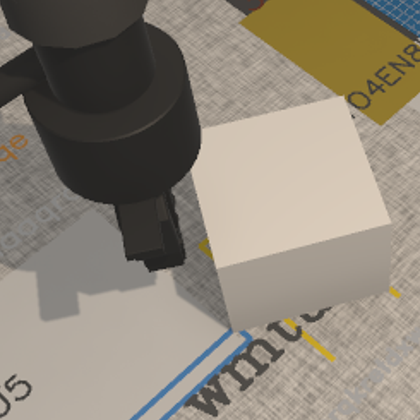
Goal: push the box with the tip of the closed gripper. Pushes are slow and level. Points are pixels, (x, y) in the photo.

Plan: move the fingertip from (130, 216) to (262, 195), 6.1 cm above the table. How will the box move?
It slides along with almost no turn.
